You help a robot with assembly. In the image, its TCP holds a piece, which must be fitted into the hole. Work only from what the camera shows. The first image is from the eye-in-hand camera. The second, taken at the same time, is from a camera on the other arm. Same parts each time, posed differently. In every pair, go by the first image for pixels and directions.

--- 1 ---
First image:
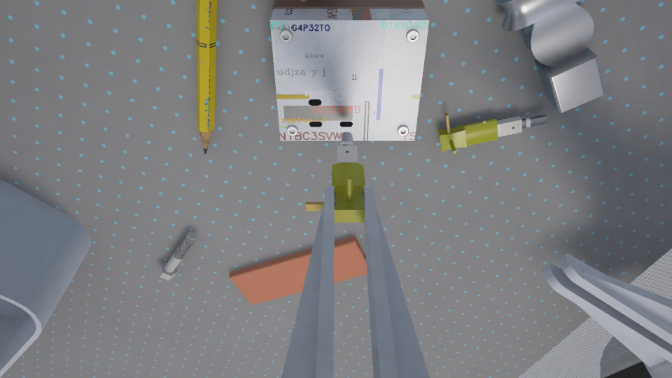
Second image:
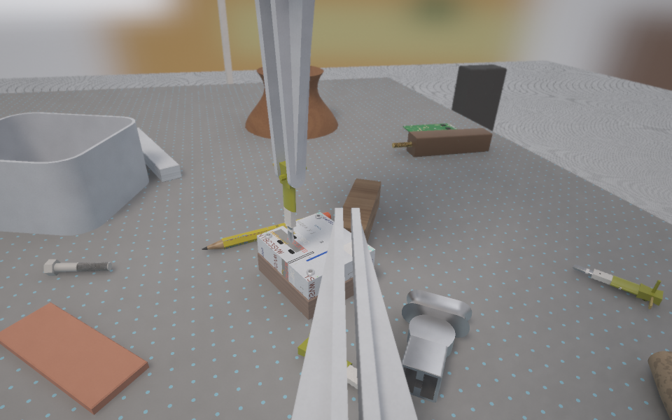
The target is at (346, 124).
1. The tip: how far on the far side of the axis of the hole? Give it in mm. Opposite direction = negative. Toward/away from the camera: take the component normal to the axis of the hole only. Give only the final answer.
0.0
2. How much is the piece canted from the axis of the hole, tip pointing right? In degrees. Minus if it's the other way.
0
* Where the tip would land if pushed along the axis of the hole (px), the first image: (346, 124)

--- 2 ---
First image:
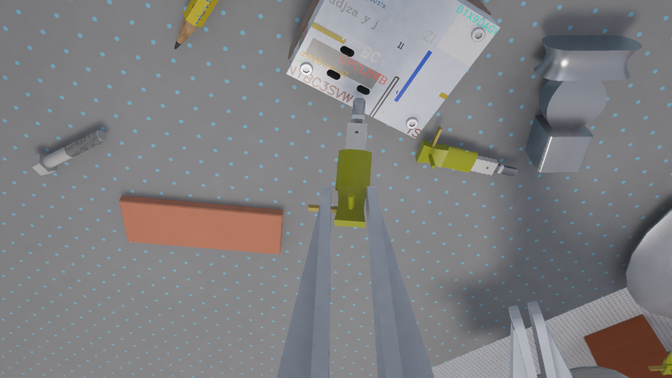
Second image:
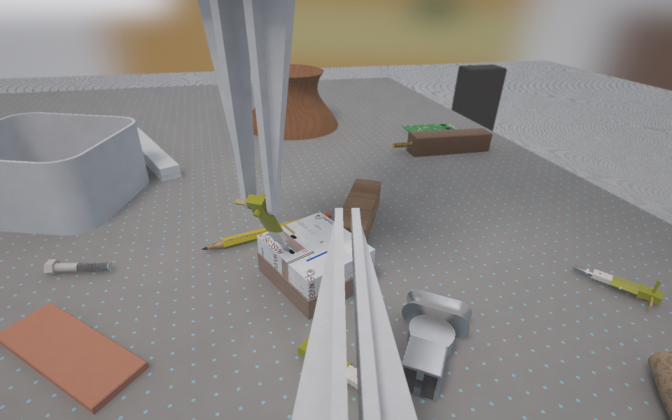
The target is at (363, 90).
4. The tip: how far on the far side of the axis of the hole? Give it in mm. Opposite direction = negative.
2.4
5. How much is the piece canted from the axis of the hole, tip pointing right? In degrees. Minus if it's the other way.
8
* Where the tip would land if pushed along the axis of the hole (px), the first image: (359, 96)

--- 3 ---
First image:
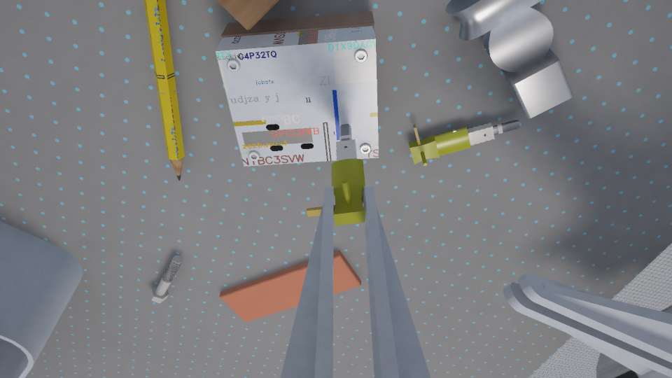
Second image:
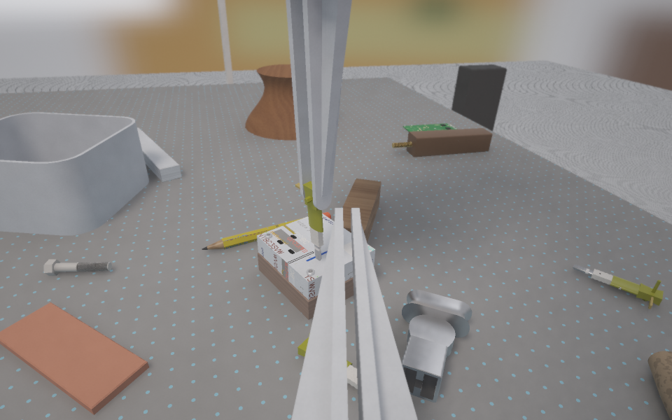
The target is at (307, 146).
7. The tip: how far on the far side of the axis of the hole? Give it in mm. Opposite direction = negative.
-10.5
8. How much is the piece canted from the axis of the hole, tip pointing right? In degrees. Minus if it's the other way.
-1
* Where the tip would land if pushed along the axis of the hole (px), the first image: (345, 125)

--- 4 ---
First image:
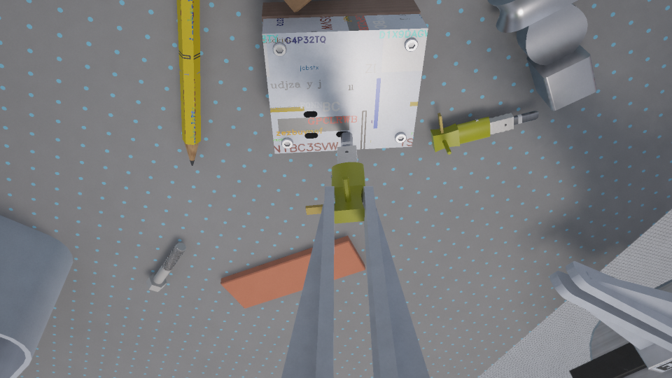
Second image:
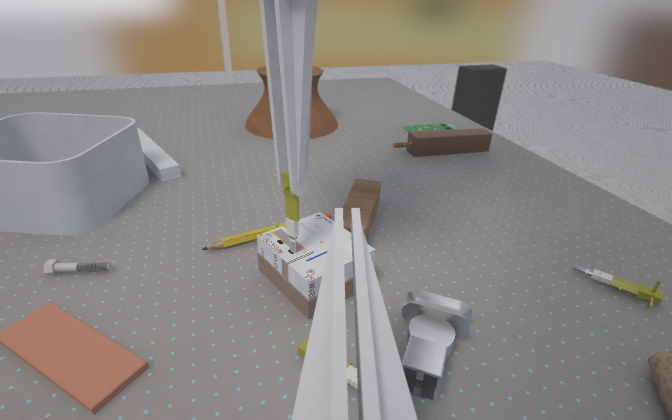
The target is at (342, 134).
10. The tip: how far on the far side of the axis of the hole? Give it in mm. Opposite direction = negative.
-0.1
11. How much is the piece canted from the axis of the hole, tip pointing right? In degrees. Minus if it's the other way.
4
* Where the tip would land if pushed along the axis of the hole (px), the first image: (346, 133)

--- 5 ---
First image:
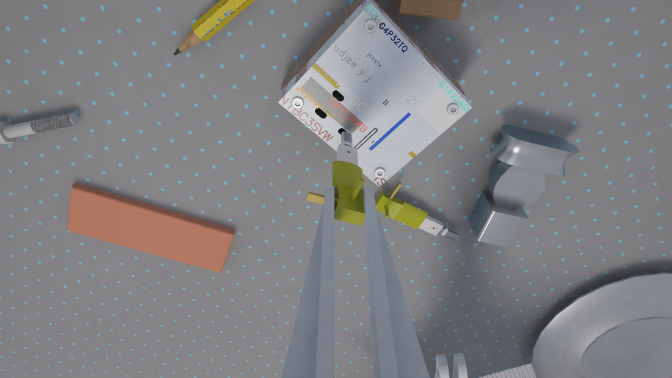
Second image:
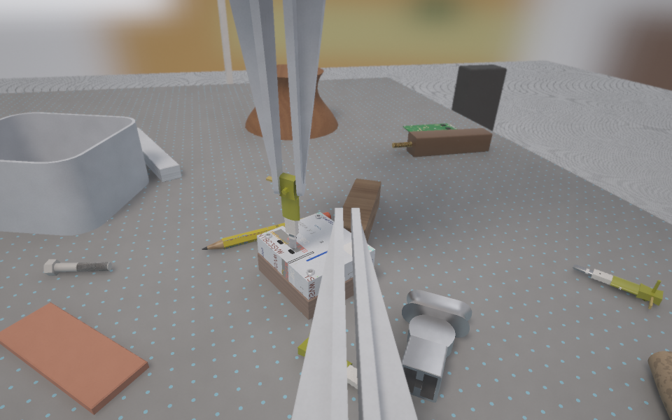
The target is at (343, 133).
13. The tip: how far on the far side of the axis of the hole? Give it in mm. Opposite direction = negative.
-0.9
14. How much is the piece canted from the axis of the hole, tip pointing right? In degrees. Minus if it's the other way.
0
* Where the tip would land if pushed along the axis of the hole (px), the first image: (346, 131)

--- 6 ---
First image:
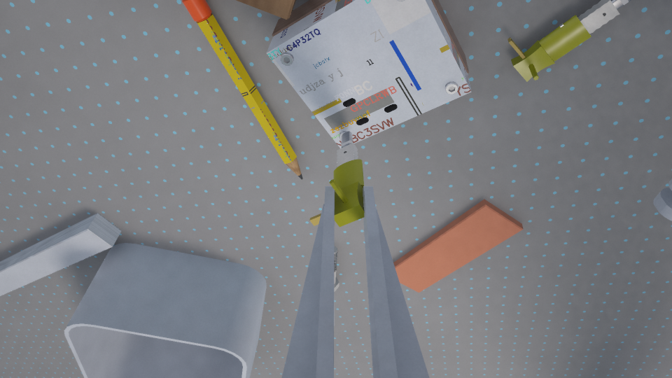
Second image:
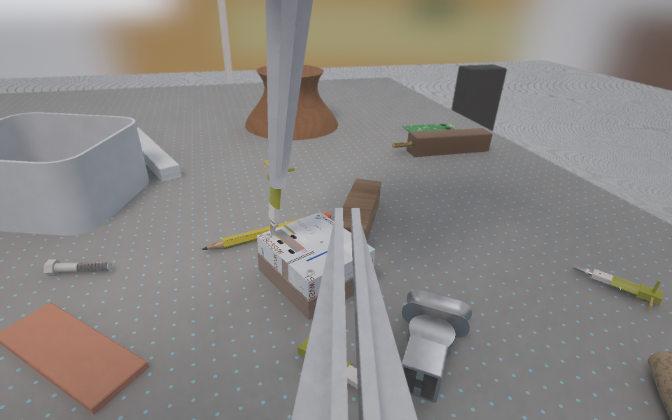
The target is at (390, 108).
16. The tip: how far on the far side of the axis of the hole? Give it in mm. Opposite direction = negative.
11.9
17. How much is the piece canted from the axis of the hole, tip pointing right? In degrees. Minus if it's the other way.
-5
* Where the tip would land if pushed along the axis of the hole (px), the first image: (347, 130)
